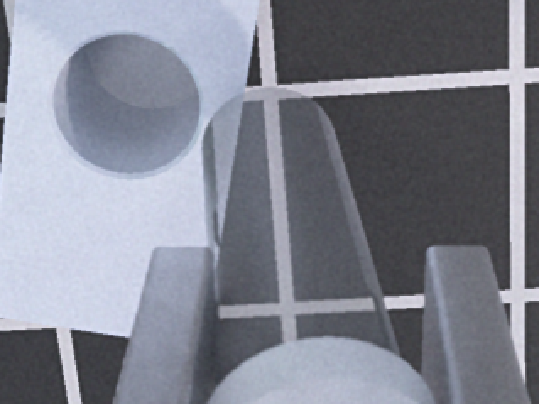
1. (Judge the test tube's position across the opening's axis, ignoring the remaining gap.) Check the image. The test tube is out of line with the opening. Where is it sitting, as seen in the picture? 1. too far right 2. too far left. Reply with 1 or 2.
1

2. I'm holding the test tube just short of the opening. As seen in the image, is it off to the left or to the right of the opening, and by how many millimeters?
To the right, 24.1 mm

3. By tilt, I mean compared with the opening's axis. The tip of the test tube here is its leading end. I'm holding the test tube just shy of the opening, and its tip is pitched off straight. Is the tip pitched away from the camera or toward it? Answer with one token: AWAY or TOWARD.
TOWARD

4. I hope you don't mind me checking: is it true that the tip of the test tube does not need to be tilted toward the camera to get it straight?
Yes

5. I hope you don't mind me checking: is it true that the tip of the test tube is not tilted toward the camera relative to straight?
No

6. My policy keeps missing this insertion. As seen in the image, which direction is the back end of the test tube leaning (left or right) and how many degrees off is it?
Right, 6.6 degrees
